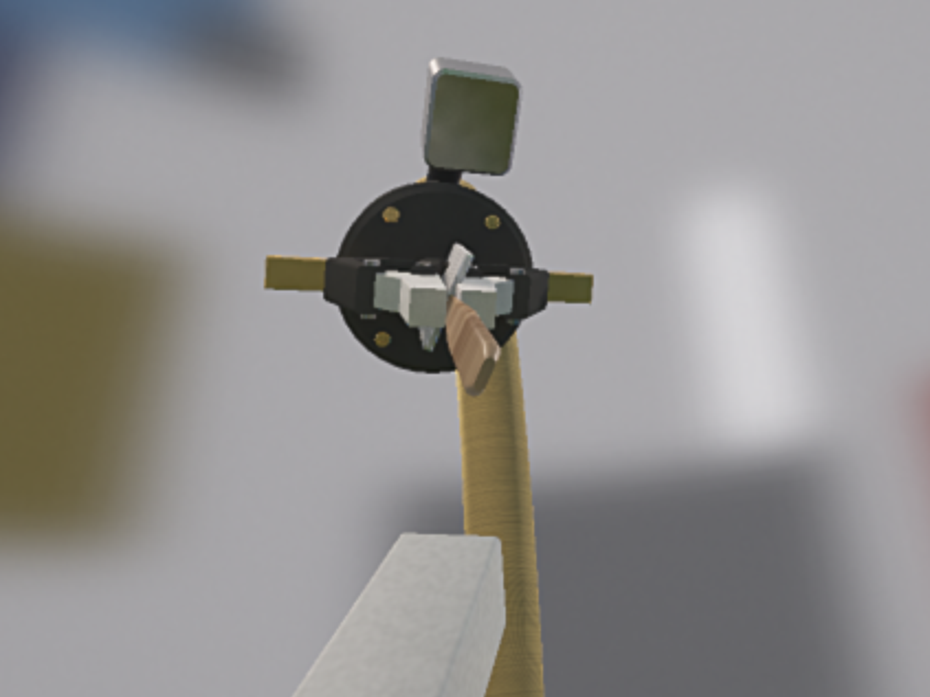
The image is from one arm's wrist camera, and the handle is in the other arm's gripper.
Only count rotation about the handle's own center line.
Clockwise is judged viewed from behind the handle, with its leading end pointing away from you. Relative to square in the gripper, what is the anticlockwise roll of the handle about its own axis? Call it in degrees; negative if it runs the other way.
19
